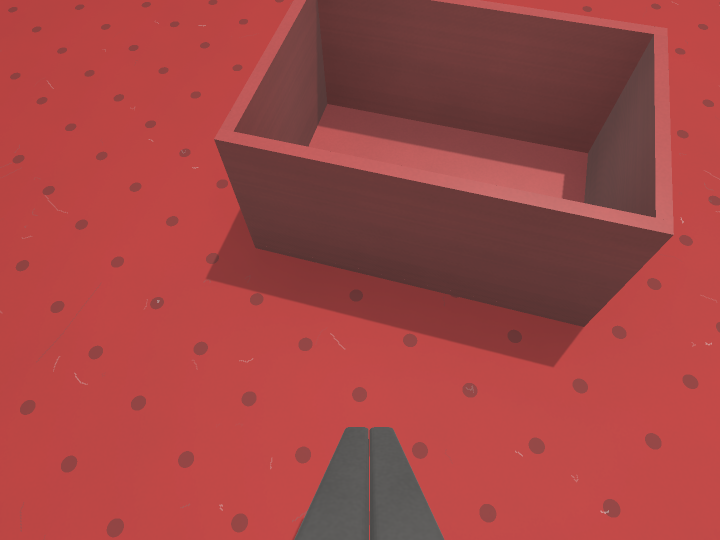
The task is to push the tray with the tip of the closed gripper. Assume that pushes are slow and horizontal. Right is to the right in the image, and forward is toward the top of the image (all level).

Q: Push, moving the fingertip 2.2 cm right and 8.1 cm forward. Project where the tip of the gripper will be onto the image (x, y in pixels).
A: (442, 148)

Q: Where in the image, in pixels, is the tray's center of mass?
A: (441, 159)

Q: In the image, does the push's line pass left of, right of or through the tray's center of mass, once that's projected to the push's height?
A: Through it

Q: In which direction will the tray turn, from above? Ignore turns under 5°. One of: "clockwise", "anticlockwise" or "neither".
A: neither

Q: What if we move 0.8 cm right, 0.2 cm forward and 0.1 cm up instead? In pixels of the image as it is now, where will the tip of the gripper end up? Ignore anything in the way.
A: (406, 430)

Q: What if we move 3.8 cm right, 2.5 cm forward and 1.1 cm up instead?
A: (547, 308)

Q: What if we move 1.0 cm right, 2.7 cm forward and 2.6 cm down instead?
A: (402, 358)

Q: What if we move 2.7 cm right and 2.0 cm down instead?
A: (482, 457)

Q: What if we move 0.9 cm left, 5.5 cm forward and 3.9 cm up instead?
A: (318, 111)
